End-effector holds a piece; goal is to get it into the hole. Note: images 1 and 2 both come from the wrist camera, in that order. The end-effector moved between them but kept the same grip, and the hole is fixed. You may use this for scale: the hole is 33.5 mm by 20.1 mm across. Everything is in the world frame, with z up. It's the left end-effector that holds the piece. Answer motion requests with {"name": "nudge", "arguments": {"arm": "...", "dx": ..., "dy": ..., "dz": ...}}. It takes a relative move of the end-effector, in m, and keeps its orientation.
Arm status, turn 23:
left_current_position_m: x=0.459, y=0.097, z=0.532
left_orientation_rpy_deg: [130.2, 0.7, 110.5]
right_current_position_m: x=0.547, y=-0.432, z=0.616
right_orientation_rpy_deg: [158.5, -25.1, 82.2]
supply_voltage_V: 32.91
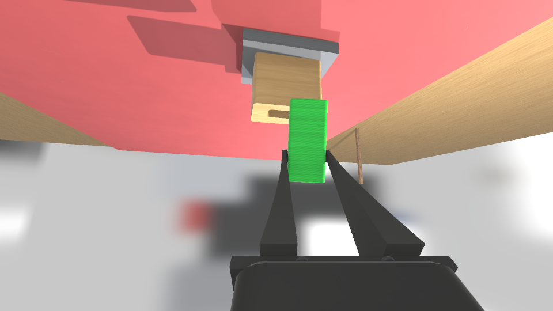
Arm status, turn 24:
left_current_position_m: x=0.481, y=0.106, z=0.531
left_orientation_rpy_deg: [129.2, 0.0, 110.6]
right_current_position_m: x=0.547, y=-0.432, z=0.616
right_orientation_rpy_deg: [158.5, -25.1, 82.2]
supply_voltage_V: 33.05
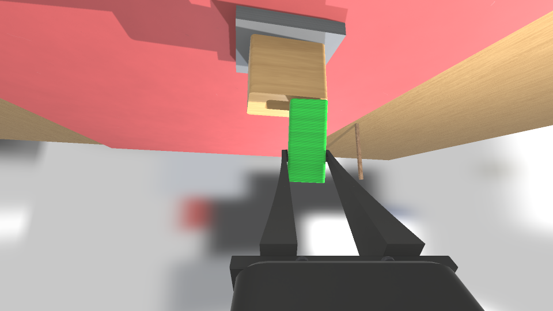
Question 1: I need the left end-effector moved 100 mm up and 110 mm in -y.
{"name": "nudge", "arguments": {"arm": "left", "dx": 0.000, "dy": -0.110, "dz": 0.100}}
